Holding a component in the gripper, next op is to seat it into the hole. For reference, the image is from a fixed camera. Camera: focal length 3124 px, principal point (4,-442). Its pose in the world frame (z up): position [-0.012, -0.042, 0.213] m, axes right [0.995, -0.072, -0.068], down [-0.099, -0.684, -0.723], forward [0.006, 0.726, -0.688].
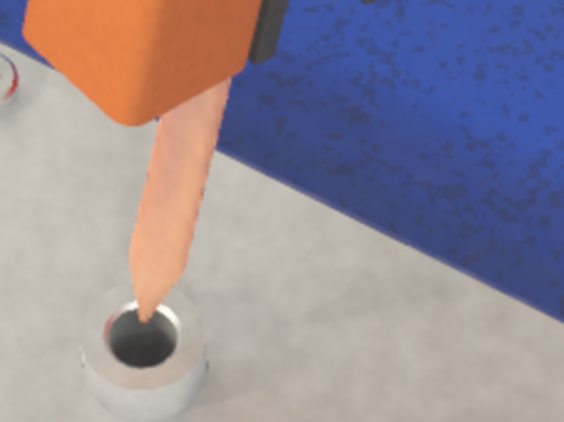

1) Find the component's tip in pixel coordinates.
(143,318)
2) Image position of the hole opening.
(142,335)
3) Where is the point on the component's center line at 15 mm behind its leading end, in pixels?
(179,168)
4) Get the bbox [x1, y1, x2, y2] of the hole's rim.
[107, 305, 177, 365]
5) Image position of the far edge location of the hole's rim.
(140,305)
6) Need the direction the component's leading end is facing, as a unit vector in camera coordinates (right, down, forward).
[-0.13, 0.81, 0.57]
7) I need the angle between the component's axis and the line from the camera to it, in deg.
42°
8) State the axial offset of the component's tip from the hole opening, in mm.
2 mm
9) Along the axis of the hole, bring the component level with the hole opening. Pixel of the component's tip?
(144,337)
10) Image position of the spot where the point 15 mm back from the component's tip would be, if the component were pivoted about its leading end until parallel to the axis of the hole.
(135,192)
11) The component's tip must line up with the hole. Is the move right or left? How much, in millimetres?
0 mm
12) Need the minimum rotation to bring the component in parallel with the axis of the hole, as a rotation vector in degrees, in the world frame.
[7, -12, 0]
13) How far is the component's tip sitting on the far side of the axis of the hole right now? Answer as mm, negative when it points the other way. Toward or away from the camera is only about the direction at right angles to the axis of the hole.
0
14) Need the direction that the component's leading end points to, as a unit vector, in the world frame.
[-0.21, -0.13, -0.97]
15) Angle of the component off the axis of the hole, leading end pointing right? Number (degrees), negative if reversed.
-12
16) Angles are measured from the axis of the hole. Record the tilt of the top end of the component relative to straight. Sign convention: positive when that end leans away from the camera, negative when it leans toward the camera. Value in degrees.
8°
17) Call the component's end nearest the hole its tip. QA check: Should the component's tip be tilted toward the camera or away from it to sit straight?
The tip should be tilted 8° away from the camera.
